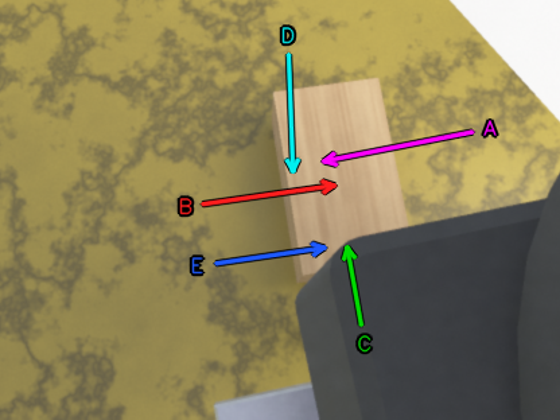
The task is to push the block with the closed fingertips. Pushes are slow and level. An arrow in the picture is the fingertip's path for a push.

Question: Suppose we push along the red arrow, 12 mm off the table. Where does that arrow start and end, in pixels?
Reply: From (203, 204) to (333, 185)

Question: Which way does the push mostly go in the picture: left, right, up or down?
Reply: right

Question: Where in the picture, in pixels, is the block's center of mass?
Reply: (336, 183)

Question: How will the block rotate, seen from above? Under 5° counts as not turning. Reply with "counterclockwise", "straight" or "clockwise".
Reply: straight
